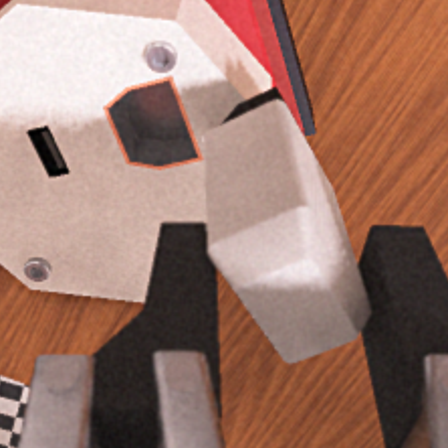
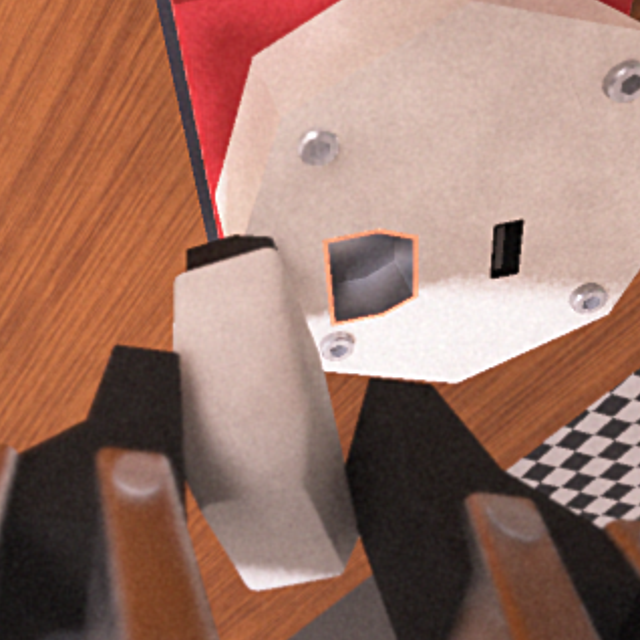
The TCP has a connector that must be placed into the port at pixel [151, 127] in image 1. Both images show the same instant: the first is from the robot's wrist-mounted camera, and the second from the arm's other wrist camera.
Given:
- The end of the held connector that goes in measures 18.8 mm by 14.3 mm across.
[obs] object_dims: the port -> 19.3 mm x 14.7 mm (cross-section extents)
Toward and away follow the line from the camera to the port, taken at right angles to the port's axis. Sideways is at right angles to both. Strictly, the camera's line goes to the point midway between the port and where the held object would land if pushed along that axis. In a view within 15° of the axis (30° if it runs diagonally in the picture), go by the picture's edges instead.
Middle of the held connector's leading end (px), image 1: [264, 135]
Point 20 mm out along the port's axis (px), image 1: [136, 184]
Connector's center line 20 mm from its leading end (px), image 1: [275, 196]
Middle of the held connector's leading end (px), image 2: [244, 277]
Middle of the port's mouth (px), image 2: [372, 276]
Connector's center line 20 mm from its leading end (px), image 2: [254, 363]
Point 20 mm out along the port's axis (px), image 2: [414, 361]
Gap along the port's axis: 1.5 mm
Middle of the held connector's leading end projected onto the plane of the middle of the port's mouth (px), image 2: [243, 271]
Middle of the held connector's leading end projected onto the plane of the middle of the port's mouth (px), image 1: [264, 131]
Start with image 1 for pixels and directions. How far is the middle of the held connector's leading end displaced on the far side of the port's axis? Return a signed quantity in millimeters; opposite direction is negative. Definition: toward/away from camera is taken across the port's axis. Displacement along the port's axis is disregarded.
-2.4
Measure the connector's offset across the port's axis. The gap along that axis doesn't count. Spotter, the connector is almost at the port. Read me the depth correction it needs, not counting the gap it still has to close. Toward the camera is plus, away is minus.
-2.4 mm
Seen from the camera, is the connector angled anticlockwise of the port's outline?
Yes
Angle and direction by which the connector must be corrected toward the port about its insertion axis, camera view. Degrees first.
11° clockwise
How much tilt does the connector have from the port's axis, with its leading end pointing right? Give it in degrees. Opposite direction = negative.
-5
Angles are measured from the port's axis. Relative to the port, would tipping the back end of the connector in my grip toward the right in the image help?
No
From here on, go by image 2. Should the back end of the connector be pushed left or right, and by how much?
Right, 5°
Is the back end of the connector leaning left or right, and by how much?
Left, 5°
